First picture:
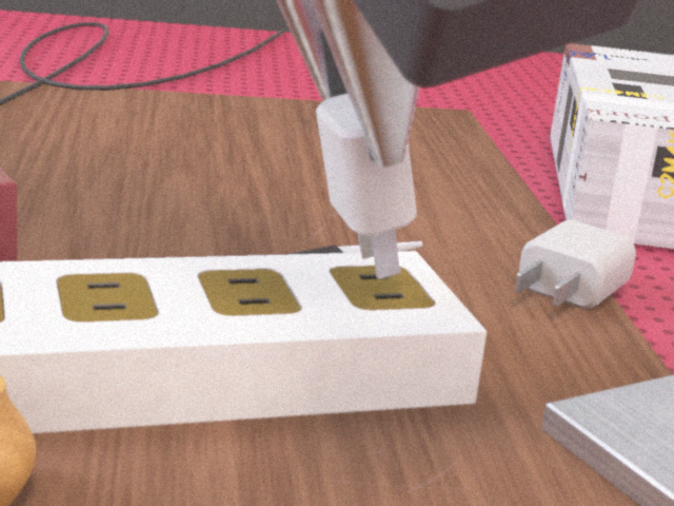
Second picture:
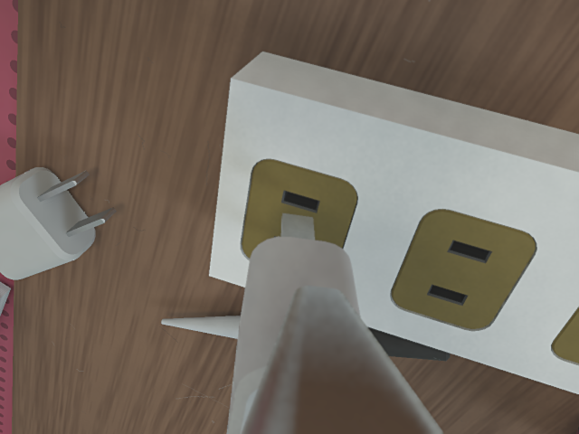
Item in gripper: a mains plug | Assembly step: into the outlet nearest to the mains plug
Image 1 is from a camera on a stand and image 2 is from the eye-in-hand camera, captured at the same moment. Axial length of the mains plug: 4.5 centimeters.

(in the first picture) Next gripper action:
Tilt the mains plug's rear end 12.9° to the right and 6.7° further from the camera, pivoting on its tip. Move the mains plug 1 mm to the right. Then guide it straight in.
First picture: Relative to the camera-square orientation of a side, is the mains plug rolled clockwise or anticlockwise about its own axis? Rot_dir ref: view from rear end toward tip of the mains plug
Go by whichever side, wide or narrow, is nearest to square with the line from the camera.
anticlockwise
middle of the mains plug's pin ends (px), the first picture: [380, 265]
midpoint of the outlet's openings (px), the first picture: [381, 286]
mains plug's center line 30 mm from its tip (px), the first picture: [366, 163]
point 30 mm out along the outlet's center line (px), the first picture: [393, 181]
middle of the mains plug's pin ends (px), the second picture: [291, 241]
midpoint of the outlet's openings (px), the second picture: [294, 225]
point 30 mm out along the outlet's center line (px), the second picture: [253, 320]
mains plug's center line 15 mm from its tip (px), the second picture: [292, 290]
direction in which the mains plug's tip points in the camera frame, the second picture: [0.00, -0.55, 0.83]
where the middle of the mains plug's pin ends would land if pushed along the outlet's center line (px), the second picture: [298, 225]
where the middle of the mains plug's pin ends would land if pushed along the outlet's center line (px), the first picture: [378, 286]
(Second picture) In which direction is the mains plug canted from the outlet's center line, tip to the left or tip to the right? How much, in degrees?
left, 14.1°
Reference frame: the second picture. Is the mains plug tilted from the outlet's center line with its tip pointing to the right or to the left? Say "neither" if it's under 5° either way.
left
